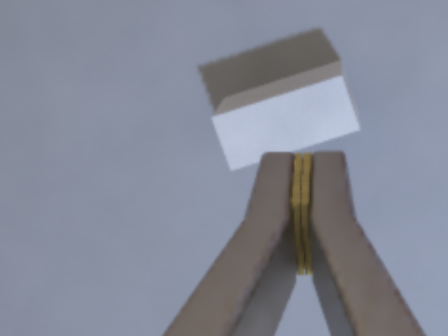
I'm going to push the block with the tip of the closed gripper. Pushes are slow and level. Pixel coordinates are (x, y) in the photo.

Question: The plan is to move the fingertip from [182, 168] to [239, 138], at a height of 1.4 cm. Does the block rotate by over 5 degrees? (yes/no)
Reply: no
